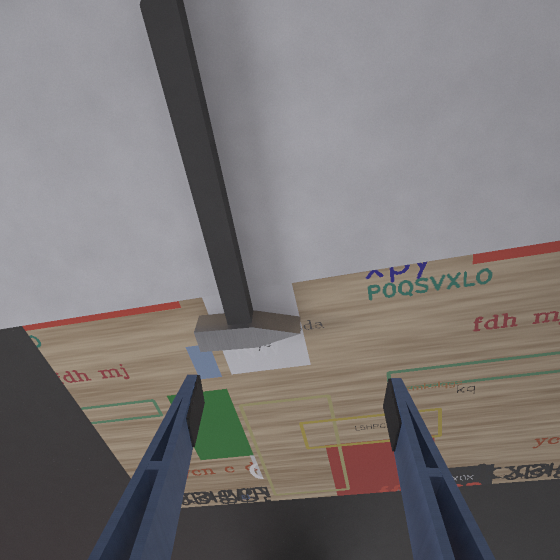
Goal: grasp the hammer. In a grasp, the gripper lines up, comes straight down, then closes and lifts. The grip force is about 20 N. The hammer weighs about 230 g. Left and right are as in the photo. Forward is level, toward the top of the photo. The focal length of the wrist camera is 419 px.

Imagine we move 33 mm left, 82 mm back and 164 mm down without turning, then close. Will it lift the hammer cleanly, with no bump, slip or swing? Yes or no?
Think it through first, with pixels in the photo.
Open fingertips: (211, 289) and (284, 290)
Their height above the table: 8 mm
Way in: clear.
The fingers overlap it by 7 mm from their tips.
Width at the pads: 17 mm
Once gripped, the pads press on it head-on.
Weight: about 230 g
Center of mass: (235, 313), 20 mm horizontally from the middle of where it's gripped
The pads can hold that.
Answer: Yes

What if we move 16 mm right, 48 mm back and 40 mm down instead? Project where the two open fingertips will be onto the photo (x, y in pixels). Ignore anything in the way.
(267, 393) and (390, 395)

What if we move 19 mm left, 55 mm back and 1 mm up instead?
(167, 492) and (312, 496)

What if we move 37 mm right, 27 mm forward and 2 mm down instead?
(334, 313) and (544, 316)

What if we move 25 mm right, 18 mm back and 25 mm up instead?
(286, 510) and (490, 516)

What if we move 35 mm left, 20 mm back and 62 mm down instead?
(155, 308) and (274, 310)

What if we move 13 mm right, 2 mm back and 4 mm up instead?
(246, 405) and (433, 409)

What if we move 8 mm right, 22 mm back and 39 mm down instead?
(246, 351) and (380, 353)
